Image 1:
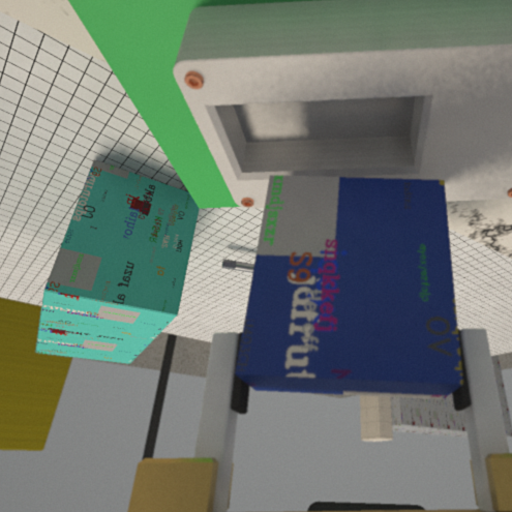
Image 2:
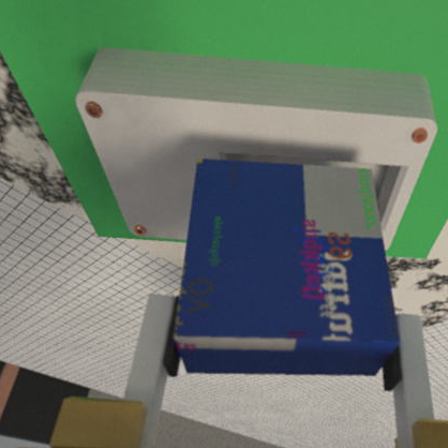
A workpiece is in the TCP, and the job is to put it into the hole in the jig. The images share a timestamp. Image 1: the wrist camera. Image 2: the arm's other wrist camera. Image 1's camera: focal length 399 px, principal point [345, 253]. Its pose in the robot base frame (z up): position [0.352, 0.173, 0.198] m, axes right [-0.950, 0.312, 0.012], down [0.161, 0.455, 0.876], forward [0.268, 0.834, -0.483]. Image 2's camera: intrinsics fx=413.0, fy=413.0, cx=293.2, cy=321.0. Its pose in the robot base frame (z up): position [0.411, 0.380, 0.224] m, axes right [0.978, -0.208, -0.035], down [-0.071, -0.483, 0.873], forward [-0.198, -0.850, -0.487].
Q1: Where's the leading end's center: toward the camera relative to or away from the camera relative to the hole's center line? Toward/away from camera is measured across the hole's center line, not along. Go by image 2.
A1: toward

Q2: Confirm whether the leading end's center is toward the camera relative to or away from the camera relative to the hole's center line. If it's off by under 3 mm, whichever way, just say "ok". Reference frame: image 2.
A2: toward

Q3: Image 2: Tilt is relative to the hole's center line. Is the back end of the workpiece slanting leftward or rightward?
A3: It slants rightward.

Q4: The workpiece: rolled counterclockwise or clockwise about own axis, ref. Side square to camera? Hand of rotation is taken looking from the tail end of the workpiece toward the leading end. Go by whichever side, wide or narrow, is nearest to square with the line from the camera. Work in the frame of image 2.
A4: clockwise

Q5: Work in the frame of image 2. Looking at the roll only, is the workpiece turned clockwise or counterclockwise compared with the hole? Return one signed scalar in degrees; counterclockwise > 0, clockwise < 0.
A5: -1.8

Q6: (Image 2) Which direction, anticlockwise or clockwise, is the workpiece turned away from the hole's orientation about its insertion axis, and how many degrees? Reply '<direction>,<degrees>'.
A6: clockwise,1.8
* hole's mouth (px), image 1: [323, 143]
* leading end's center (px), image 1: [356, 199]
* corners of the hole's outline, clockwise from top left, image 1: [213, 110], [425, 100], [414, 170], [241, 177]
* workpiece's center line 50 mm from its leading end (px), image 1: [350, 340]
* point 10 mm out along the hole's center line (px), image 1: [322, 166]
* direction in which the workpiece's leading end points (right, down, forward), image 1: [0.05, -0.88, 0.48]
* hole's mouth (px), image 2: [309, 195]
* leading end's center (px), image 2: [283, 191]
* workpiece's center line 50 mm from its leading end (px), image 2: [285, 316]
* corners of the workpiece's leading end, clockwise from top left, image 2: [197, 158], [371, 168], [355, 219], [204, 211]
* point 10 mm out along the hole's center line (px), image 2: [309, 215]
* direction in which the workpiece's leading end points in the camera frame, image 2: [-0.02, -0.87, 0.49]
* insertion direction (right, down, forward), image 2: [0.04, -0.87, 0.49]
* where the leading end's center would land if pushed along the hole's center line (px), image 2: [285, 164]
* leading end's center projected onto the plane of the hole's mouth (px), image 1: [355, 169]
